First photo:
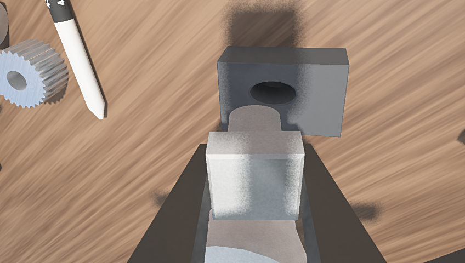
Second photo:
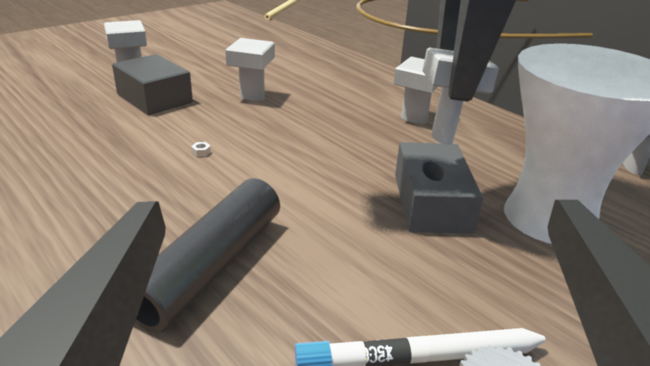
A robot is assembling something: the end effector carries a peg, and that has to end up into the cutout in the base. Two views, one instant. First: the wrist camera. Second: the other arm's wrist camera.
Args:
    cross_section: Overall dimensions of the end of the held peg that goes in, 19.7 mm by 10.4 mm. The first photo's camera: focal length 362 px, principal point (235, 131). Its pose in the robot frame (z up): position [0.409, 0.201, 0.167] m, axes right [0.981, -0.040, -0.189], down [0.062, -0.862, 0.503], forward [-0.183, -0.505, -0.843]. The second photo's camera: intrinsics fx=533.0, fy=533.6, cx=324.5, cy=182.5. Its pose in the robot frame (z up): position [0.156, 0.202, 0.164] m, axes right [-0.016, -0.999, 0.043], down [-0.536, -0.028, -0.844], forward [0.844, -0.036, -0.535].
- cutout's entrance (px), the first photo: (272, 93)
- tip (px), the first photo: (254, 116)
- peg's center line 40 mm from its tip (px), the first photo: (255, 190)
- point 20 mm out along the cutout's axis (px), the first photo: (267, 114)
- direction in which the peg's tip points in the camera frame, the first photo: [0.04, -0.59, 0.81]
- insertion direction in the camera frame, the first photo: [0.19, -0.50, 0.84]
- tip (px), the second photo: (442, 137)
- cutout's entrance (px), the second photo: (433, 170)
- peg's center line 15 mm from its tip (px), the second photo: (449, 108)
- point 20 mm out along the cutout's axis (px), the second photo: (439, 136)
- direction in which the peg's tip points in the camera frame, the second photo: [-0.14, 0.91, 0.40]
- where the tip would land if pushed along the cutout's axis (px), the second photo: (435, 174)
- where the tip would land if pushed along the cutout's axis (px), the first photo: (261, 93)
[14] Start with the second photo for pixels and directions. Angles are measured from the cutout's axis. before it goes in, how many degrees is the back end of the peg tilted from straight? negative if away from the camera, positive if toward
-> -10°
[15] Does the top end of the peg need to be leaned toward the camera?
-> Yes
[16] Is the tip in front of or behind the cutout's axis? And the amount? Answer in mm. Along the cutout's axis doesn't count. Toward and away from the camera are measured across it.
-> in front, 4.6 mm
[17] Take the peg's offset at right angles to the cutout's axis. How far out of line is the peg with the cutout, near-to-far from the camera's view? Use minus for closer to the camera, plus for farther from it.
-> -4.6 mm
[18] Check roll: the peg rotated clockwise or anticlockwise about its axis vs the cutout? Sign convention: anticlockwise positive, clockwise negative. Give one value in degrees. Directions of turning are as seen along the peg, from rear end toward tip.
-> -1
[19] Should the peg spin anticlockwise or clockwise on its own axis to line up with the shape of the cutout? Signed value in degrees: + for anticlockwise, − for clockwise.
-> +1
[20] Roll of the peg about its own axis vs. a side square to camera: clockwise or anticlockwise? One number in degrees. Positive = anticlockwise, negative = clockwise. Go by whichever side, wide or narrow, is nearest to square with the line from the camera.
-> +16
